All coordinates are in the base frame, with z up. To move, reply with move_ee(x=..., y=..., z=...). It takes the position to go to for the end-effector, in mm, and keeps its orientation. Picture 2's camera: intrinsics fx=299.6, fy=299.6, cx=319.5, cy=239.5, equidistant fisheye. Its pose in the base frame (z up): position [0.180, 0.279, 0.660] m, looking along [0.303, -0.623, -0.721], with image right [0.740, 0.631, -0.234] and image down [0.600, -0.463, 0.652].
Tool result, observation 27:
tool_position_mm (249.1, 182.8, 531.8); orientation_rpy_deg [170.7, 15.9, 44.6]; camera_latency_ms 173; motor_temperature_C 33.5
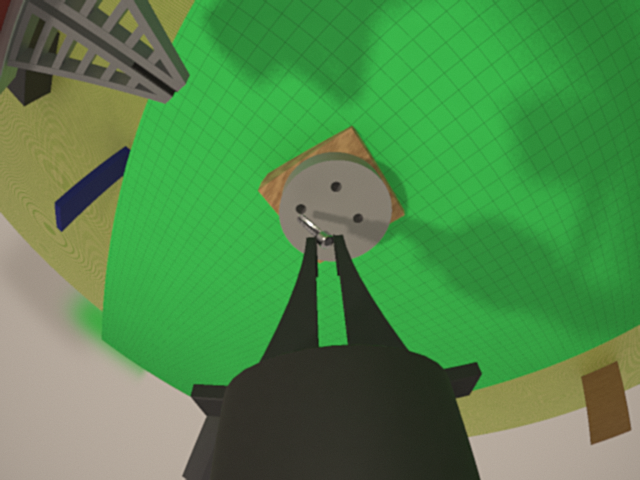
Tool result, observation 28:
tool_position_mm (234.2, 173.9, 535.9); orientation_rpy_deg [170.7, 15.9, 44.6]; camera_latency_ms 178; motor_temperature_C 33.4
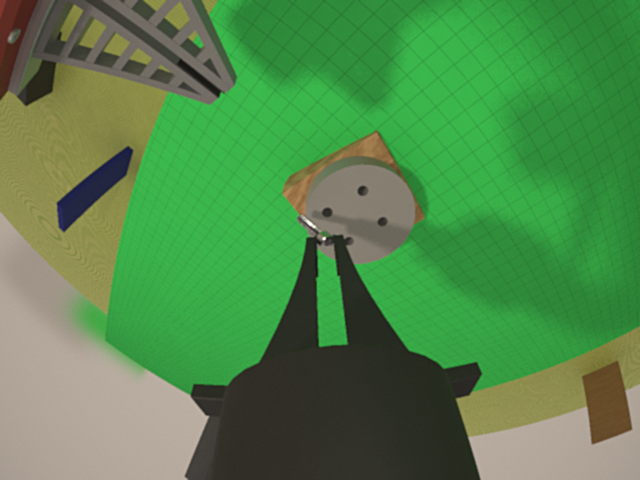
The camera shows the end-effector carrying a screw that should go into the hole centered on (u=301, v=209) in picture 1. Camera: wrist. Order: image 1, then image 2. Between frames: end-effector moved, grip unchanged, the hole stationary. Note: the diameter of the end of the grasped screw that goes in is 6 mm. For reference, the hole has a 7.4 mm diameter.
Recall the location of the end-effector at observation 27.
(249.1, 182.8, 531.8)
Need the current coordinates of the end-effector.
(234.2, 173.9, 535.9)
